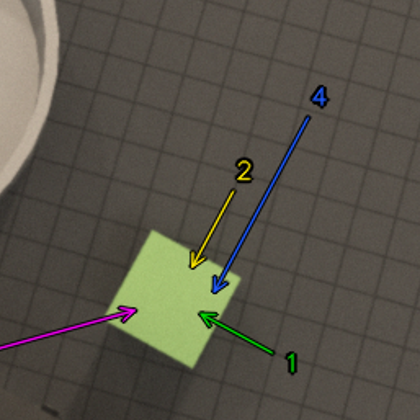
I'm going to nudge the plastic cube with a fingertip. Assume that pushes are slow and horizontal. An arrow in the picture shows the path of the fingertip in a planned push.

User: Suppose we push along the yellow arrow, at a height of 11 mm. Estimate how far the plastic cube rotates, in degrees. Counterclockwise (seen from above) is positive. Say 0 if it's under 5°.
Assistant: 0
